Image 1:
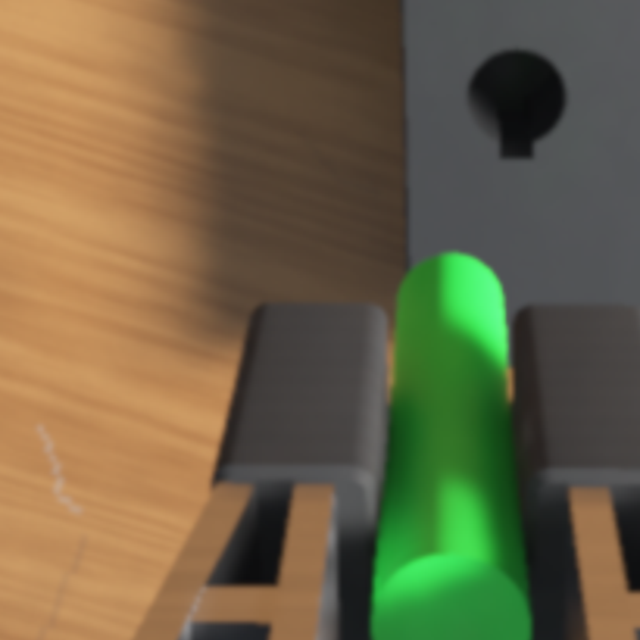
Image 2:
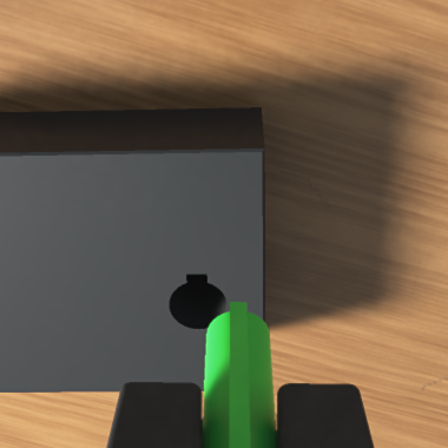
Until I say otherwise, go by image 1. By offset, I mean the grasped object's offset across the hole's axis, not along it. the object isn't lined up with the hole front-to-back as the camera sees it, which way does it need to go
forward, toward the camera

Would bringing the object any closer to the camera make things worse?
No

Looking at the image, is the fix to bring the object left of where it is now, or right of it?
The fix is to bring it right.

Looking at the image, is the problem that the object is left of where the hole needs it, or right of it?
It's left of it.
